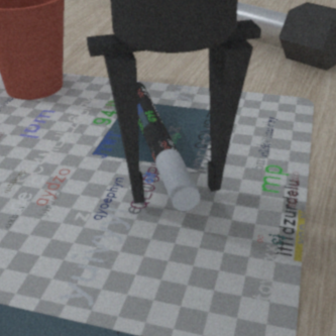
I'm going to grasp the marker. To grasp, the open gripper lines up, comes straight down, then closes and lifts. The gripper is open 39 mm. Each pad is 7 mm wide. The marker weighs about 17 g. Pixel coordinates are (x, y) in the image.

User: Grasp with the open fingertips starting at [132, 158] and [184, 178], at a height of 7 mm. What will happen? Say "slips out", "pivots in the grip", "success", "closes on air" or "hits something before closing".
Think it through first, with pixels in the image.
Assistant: Way in: a finger hits the marker at [182, 168].
Answer: hits something before closing
